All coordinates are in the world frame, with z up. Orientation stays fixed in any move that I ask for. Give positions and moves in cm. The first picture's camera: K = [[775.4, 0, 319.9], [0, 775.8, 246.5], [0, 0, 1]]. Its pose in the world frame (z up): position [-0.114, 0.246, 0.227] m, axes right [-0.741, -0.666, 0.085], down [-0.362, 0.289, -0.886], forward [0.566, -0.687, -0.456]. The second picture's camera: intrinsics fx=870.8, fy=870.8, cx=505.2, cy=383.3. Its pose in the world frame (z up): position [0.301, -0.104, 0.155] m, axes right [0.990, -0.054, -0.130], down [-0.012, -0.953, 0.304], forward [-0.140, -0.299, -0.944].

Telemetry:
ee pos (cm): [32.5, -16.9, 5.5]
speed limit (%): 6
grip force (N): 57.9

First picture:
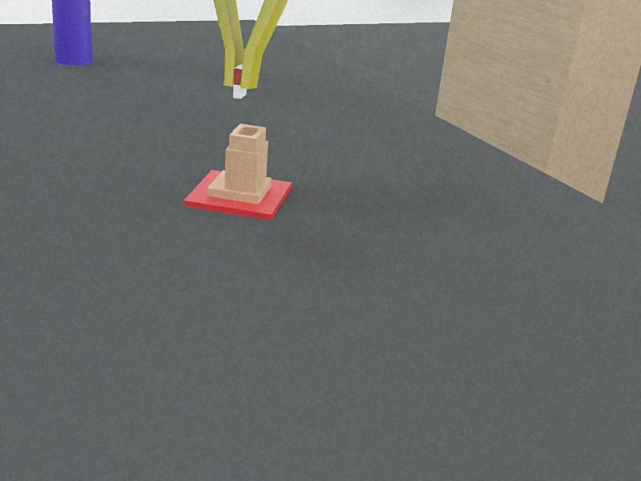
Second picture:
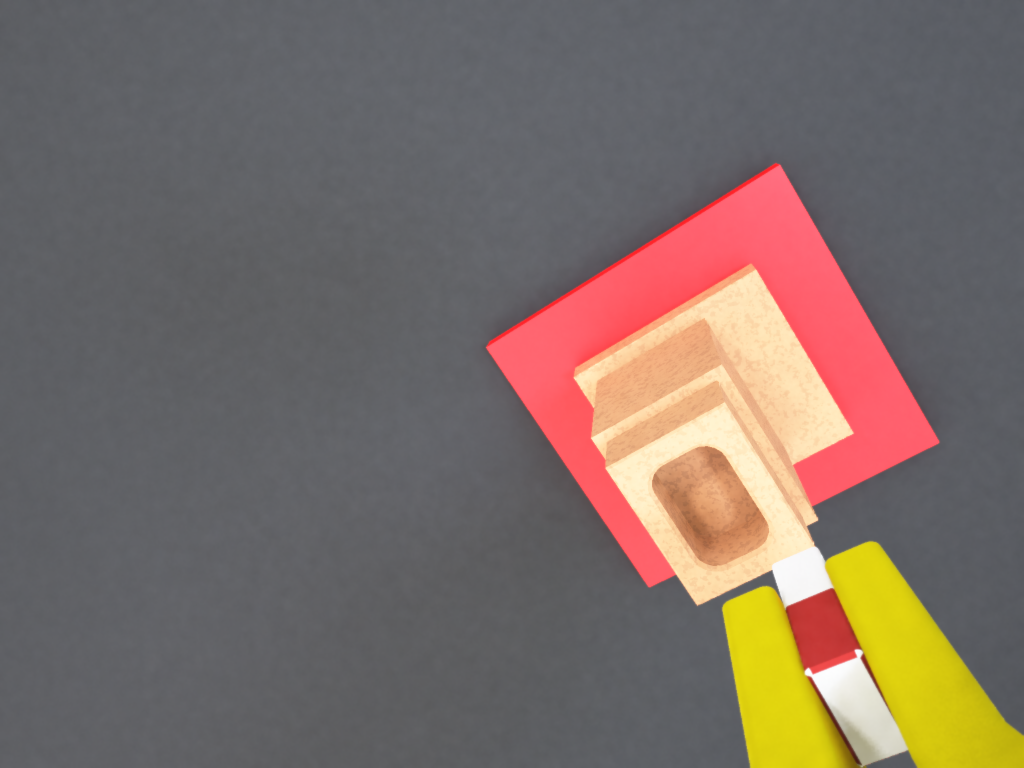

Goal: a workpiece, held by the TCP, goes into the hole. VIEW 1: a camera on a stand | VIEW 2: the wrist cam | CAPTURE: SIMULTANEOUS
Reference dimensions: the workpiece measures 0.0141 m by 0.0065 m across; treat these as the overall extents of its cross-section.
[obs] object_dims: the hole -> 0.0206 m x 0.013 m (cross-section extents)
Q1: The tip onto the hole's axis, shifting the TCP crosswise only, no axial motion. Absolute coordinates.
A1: [31.4, -16.9, 5.5]

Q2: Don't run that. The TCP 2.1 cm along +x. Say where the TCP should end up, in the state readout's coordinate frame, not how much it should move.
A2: [34.6, -16.9, 5.5]
